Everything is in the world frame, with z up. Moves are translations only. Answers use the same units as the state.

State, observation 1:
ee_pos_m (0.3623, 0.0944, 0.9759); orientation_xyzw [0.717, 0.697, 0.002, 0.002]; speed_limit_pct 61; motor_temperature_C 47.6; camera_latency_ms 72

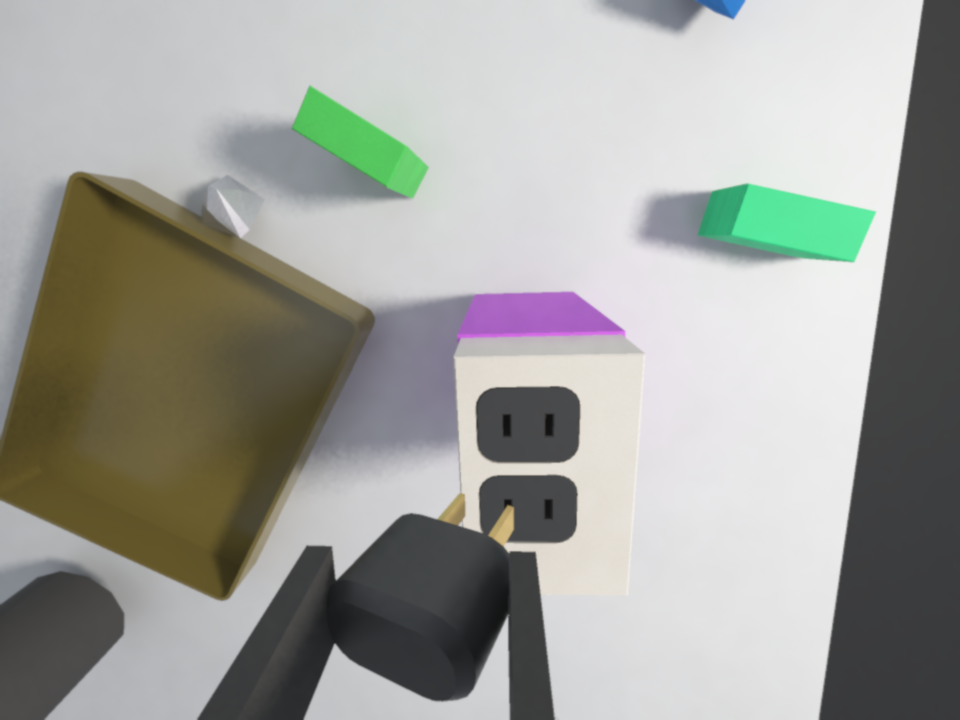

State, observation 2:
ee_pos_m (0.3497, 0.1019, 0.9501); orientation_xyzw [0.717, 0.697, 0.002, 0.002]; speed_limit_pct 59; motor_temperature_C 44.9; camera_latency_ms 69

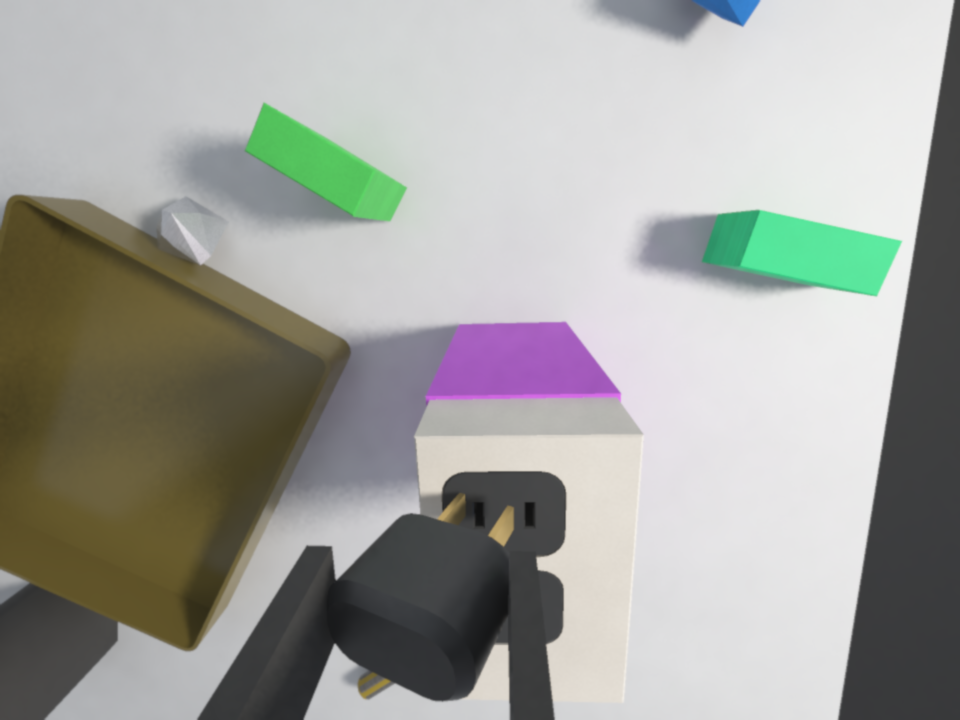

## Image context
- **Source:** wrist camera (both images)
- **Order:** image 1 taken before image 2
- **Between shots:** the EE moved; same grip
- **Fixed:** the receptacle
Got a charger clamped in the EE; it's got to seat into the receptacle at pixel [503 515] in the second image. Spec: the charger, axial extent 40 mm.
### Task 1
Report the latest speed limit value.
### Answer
59%
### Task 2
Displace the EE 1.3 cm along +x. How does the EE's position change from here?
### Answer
(0.0130, 0.0000, 0.0000)
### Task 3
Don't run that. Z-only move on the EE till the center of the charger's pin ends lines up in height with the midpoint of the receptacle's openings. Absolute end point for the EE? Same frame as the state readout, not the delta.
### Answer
(0.3497, 0.1019, 0.9473)
